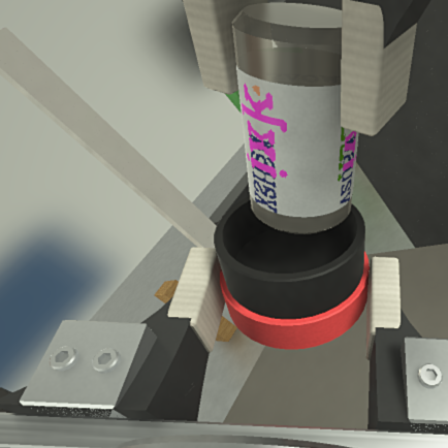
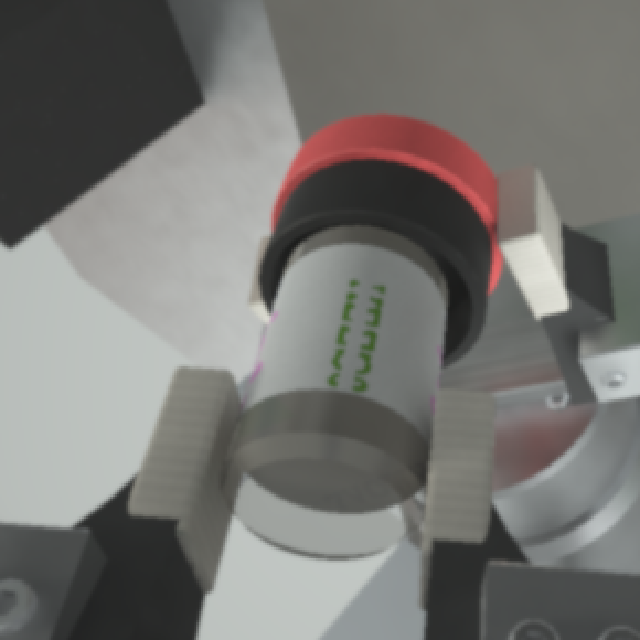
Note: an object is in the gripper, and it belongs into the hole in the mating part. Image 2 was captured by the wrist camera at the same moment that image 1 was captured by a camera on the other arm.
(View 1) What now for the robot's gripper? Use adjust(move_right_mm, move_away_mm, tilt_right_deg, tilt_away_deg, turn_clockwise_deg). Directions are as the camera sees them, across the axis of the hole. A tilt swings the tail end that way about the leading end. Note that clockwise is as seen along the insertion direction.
adjust(-3.2, -4.8, -5, -1, 0)
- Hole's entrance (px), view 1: [290, 226]
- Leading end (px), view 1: [301, 208]
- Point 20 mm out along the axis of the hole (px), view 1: [281, 152]
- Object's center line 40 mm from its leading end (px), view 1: [301, 30]
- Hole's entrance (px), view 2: [371, 304]
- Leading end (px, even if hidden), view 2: [367, 284]
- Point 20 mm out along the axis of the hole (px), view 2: [346, 399]
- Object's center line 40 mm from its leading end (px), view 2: [324, 495]
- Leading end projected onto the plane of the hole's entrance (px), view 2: [369, 277]
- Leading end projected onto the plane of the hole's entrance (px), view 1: [302, 213]
